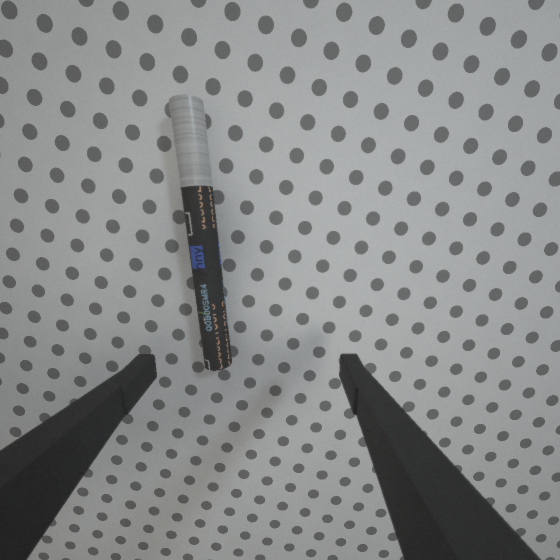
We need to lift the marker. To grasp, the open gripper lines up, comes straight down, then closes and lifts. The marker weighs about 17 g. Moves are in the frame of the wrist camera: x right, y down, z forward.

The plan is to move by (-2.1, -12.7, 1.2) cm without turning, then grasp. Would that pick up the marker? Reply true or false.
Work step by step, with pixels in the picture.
Open fingertips: (123, 102) and (290, 101)
Their height above the table: 0.6 cm
Way in: clear.
The fingers overlap it by 1.1 cm from their tips.
Width at the pads: 1.5 cm
Once gripped, the pads press on it head-on.
Weight: about 17 g
Center of mass: (204, 245), 6.9 cm horizontally from the middle of where it's gripped
The pads can hold that.
Answer: true
